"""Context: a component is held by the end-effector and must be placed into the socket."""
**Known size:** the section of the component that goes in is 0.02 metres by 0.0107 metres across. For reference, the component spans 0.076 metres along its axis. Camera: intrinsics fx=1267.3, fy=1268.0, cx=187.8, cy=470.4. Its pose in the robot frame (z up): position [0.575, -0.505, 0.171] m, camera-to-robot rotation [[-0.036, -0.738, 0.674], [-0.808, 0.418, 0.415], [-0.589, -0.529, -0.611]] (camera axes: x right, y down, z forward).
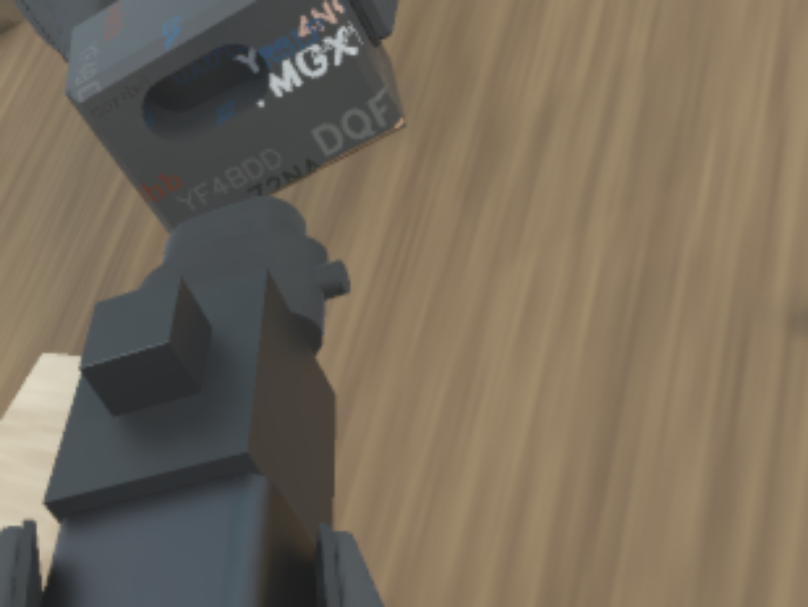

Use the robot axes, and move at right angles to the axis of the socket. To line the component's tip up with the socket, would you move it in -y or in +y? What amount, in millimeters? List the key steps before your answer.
Move right ≈ -3.4 mm, along [-0.03, -0.84, -0.54]
Move away from the camera ≈ -5.7 mm, along [-0.04, 0.54, -0.84]
y: -3.4 × -0.84 + -5.7 × 0.54 = -0.2 mm
Answer: 0.2 mm -y
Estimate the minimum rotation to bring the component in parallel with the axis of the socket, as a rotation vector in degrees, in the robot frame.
[0, -2, 7]
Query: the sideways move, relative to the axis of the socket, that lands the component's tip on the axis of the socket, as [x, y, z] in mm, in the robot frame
[0.3, -0.2, 6.6]
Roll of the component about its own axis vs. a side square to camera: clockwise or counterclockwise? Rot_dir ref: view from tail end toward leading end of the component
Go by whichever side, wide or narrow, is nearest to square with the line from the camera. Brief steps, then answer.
Across its leading end, its midline runs from [174, 257] to [300, 216]
Square to the camera, that would run from [167, 227] to [305, 248]
So it's rolled about 32° counterclockwise
Answer: counterclockwise
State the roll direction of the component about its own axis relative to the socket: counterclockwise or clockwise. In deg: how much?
5 degrees clockwise
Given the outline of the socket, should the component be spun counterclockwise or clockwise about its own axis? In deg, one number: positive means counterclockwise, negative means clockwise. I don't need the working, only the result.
5
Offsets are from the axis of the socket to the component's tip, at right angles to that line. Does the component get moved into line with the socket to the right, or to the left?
left
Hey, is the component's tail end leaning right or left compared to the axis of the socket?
left
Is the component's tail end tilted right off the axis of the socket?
no
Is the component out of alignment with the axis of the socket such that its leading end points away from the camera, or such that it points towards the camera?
towards
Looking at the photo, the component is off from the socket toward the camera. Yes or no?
No
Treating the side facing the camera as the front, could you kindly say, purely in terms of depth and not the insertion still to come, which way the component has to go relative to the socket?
Toward the front
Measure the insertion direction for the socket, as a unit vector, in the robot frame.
[1.00, 0.00, -0.05]
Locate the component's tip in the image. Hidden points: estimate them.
[236, 237]
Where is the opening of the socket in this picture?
[205, 94]
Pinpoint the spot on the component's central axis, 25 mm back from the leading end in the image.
[217, 364]
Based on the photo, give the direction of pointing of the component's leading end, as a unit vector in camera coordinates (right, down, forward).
[0.12, -0.73, 0.67]
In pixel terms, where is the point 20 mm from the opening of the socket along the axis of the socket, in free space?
[207, 168]
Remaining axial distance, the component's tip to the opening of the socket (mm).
28.4 mm
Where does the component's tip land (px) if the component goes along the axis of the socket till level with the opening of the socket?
[230, 127]
